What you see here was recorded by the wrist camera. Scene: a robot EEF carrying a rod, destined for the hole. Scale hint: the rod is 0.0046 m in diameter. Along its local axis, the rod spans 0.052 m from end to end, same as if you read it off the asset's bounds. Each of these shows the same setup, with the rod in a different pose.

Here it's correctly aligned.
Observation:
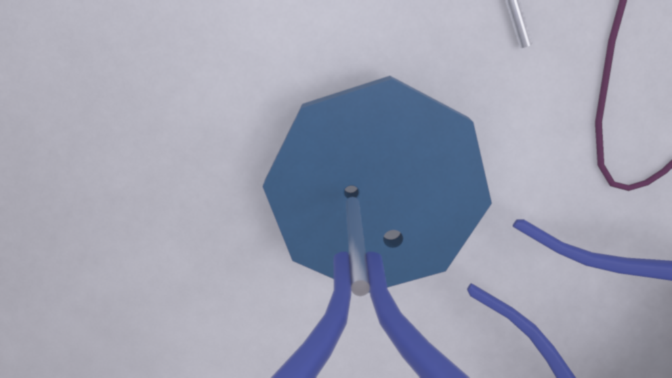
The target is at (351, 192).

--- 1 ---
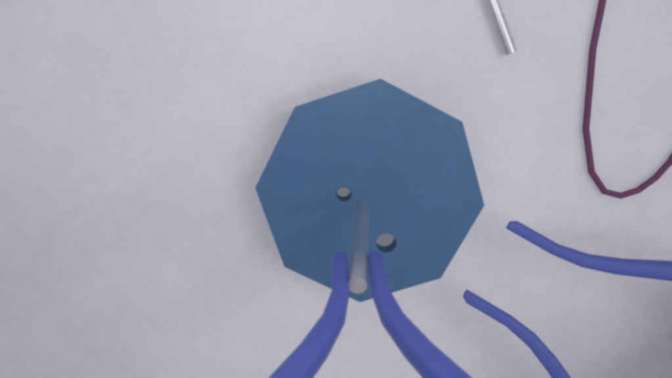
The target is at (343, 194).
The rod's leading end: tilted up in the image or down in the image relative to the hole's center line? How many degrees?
Up, 5°
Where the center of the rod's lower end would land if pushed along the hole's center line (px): (361, 200)

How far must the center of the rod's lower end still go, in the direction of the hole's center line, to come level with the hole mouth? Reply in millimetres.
Can't tell exactly from nearly end-on: probably 0 to 16 mm. A look from the side would settle it.

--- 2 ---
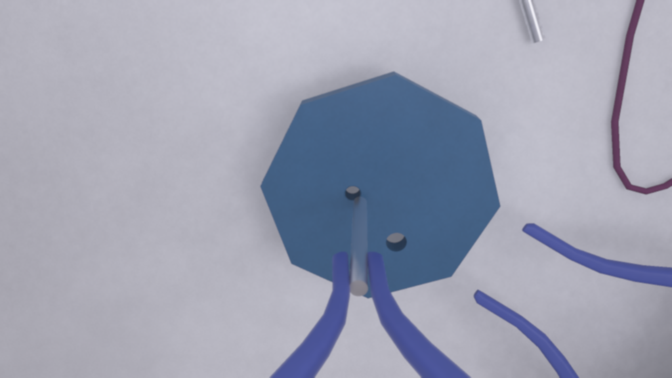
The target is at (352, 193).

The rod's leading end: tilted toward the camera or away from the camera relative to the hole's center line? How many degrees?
0°
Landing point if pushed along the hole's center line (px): (359, 200)
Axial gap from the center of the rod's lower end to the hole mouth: 2 mm

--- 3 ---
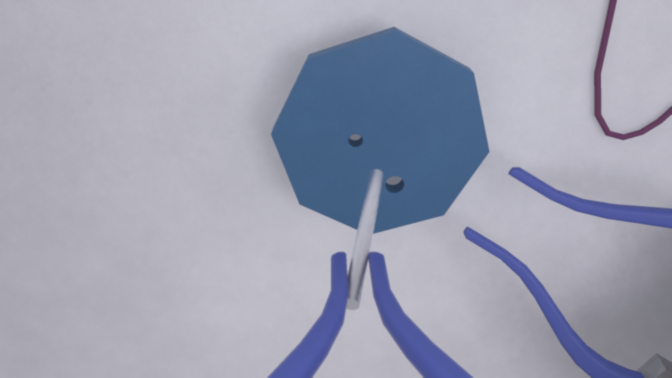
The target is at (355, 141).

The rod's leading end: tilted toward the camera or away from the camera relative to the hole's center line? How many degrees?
Toward, 11°
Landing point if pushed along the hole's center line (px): (372, 141)
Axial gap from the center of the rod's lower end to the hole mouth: 28 mm

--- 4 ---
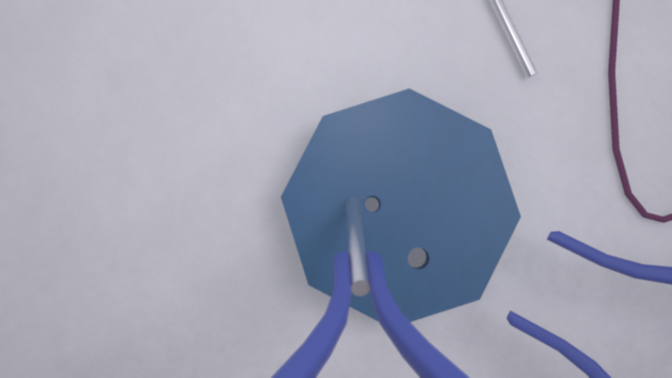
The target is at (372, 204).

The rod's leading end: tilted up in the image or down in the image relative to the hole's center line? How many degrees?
Up, 25°
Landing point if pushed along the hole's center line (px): (352, 203)

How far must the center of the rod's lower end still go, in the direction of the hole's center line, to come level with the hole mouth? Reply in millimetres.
Can't tell exactly from nearly end-on: probably 0 to 8 mm. A look from the side would settle it.

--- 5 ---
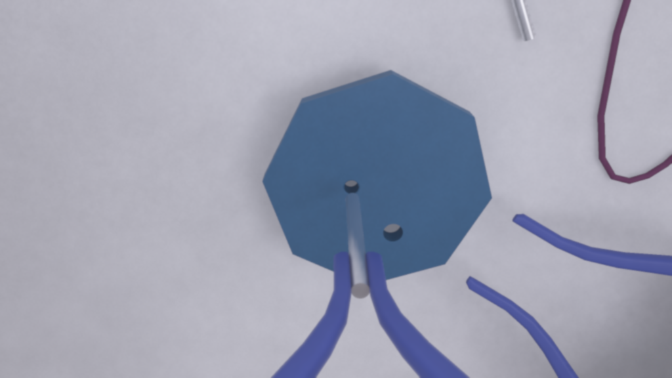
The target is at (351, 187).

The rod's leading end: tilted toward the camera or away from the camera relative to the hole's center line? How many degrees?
0°
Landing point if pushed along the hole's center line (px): (351, 187)
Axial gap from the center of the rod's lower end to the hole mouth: 10 mm

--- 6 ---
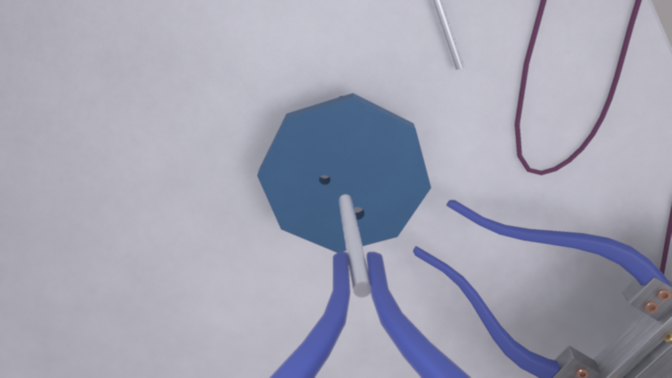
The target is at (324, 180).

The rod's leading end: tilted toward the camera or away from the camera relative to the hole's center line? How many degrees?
Away, 6°
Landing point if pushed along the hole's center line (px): (342, 129)
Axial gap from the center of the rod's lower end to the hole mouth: 63 mm

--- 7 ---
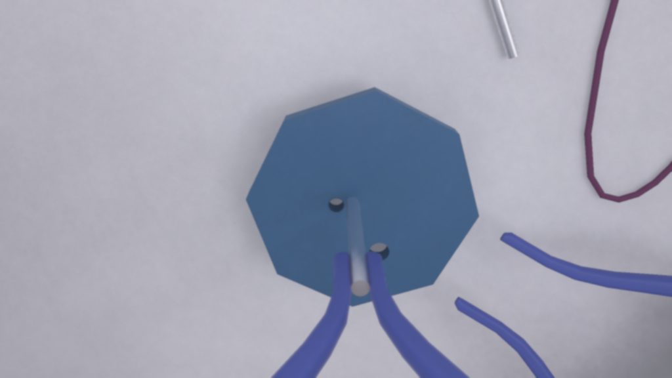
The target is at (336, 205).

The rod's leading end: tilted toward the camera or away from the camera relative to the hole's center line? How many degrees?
0°
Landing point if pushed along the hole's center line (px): (351, 197)
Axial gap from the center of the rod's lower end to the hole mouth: 5 mm
